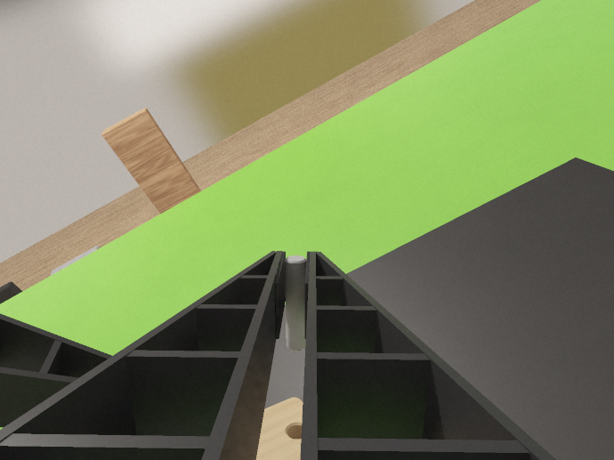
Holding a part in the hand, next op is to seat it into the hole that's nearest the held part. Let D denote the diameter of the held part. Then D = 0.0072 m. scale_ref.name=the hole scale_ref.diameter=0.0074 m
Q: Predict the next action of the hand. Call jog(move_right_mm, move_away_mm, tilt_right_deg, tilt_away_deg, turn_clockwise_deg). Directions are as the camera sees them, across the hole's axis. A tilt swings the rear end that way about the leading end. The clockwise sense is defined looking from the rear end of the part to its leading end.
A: jog(0.0, 0.1, 1, 0, 0)
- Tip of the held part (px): x=296, y=346
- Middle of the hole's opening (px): x=297, y=430
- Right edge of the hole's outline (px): x=306, y=430
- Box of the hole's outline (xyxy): [287, 423, 306, 437]
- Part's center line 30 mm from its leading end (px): x=295, y=265
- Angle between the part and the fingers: 90°
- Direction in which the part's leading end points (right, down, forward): [0.00, 0.96, 0.28]
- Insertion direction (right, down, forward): [-0.01, 0.96, 0.28]
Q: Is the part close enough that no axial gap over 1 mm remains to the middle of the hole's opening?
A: No
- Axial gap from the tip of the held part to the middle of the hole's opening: 35.6 mm
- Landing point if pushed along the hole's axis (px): x=297, y=430
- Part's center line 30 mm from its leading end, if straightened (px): x=296, y=265
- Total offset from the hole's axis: 0.1 mm
